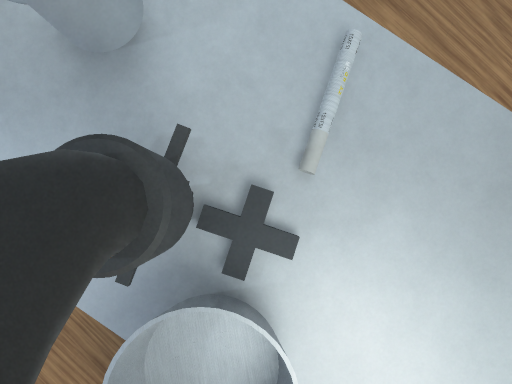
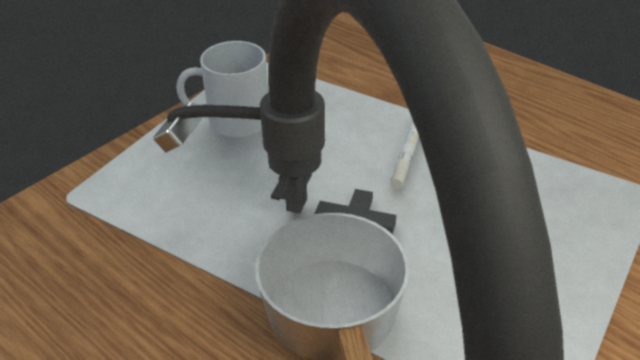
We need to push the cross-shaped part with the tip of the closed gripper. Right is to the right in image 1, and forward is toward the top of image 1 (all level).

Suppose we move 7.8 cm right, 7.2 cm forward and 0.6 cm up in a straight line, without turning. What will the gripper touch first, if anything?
Nothing
